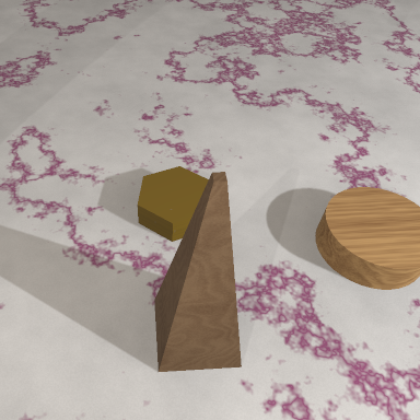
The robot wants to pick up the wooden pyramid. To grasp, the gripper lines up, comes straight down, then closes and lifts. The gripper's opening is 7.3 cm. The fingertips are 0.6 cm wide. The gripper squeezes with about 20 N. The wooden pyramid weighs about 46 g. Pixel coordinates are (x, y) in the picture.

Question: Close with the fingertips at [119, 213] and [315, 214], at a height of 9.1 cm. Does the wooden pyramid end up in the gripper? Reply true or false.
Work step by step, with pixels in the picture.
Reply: Way in: clear.
The fingers overlap it by 1.9 cm from their tips.
Width at the pads: 1.0 cm
Once gripped, the pads press on it about 10° from head-on.
Weight: about 46 g
Center of mass: [200, 302], 0.1 cm horizontally from the middle of where it's gripped
The pads can hold that.
Answer: true
